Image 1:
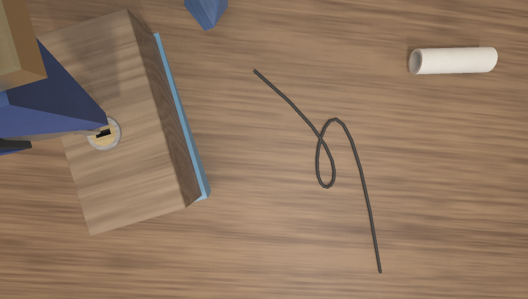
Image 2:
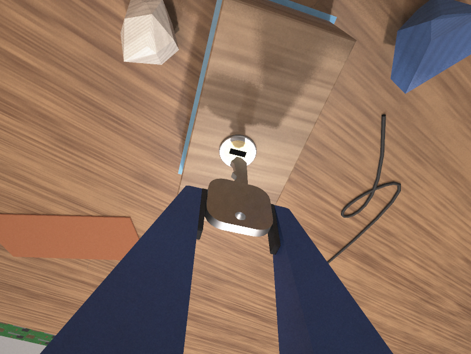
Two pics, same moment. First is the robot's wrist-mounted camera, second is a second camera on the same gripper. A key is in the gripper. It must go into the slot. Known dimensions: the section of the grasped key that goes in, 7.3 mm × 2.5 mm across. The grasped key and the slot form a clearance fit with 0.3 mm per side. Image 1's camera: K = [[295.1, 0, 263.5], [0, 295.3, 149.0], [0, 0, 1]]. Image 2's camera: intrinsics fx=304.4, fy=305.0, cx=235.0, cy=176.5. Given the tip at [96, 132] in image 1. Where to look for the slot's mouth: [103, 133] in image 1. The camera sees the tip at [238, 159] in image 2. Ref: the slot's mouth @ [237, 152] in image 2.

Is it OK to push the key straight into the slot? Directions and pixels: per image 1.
Yes. It's lined up and straight, so guide it straight in.
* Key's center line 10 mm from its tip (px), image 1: [84, 131]
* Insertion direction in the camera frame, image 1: [0.00, -0.01, 1.00]
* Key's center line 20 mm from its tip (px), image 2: [238, 185]
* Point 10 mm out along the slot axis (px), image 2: [237, 164]
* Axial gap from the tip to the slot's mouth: 6 mm
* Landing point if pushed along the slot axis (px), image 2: [237, 152]
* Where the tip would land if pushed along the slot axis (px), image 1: [102, 132]
